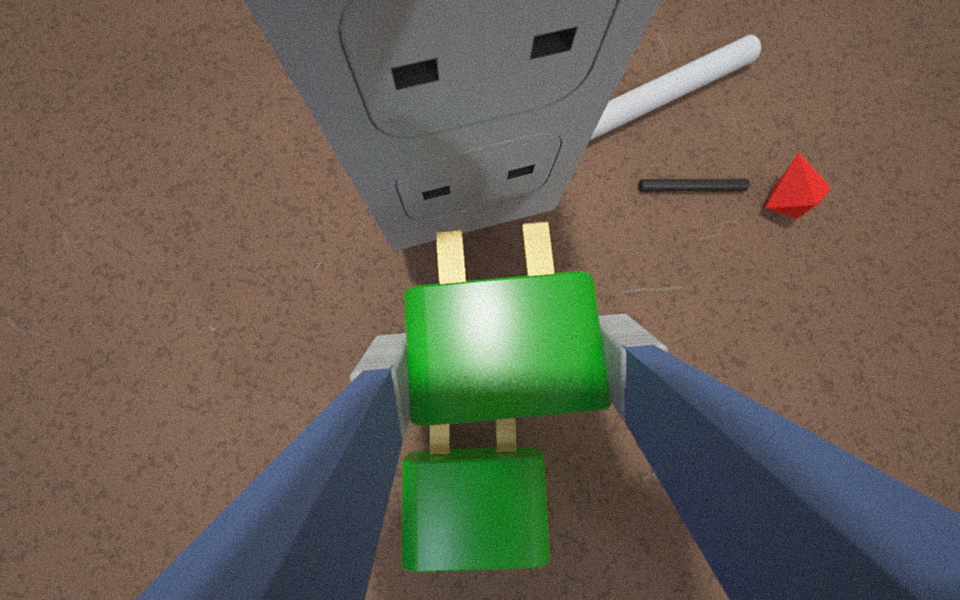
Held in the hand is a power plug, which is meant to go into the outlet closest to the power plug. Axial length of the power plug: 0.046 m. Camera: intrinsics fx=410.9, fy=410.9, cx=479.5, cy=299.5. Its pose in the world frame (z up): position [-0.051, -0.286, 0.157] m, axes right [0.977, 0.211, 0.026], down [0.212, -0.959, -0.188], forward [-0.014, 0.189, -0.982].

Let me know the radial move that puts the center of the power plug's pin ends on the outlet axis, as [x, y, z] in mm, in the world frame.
[-0.4, -0.2, 4.7]
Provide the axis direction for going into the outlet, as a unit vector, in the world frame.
[-0.47, 0.88, 0.00]
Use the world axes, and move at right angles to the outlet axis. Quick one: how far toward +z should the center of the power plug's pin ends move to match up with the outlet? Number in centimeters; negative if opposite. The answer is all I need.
0.47
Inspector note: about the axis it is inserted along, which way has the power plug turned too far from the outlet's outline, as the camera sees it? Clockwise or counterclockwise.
counterclockwise
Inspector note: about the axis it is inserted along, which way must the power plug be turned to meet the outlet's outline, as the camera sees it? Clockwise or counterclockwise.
clockwise
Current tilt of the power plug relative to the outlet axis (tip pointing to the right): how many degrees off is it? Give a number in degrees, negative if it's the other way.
10.7
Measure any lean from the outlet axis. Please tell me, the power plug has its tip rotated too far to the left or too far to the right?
Too far to the right.
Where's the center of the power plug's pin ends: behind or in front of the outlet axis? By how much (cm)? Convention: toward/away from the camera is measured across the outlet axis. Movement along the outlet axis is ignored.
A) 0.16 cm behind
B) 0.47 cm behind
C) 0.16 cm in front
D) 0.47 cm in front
B
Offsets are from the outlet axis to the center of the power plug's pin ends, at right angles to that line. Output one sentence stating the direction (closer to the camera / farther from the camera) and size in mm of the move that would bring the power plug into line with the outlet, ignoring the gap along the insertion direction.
Move it 4.7 mm closer to the camera.
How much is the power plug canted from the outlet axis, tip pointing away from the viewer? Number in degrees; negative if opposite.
1.5
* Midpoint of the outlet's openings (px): (479, 182)
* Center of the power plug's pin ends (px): (491, 228)
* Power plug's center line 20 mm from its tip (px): (499, 304)
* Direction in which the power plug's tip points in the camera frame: [-0.09, -0.98, 0.18]
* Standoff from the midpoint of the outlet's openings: 1.10 cm
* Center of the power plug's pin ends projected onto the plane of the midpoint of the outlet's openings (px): (480, 190)
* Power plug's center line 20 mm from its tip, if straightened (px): (514, 302)
